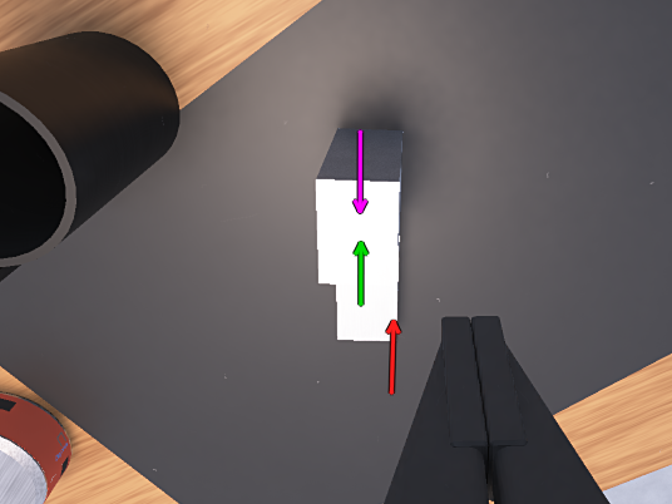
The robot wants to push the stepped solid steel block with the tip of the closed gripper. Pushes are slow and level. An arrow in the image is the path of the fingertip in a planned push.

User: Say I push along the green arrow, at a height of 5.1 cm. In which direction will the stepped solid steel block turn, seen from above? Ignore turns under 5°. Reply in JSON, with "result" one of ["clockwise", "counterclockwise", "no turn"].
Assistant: {"result": "no turn"}

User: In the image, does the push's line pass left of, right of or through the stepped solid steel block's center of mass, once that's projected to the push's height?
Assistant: Through it

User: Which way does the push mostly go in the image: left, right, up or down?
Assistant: up

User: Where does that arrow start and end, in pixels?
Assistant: From (360, 304) to (360, 243)
